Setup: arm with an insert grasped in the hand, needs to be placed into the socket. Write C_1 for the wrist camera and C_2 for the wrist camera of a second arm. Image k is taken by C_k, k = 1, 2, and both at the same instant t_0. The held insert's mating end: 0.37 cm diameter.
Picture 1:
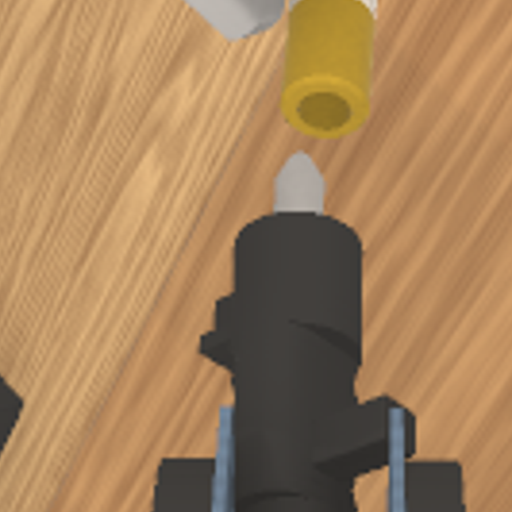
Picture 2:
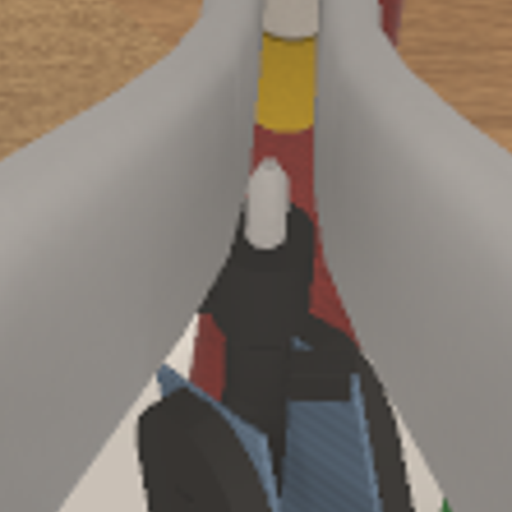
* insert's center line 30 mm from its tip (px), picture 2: [254, 400]
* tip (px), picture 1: [300, 158]

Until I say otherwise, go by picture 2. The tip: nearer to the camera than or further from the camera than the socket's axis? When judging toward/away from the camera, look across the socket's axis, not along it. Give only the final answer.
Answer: nearer

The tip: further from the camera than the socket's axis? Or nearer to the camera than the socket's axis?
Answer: nearer
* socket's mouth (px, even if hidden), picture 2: [285, 111]
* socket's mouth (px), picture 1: [324, 111]

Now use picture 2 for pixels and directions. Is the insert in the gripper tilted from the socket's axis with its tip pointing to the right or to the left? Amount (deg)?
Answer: 0 degrees

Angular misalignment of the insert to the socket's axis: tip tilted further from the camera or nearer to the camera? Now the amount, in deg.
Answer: nearer, 5 degrees
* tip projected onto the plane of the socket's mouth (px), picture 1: [304, 109]
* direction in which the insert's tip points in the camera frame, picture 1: [0.00, -0.91, 0.42]
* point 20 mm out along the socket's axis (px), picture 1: [307, 323]
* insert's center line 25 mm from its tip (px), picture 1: [294, 451]
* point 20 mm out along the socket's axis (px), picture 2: [274, 292]
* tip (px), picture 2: [269, 164]
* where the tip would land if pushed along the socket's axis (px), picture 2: [272, 117]

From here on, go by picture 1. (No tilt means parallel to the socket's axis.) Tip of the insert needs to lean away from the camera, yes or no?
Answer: Yes
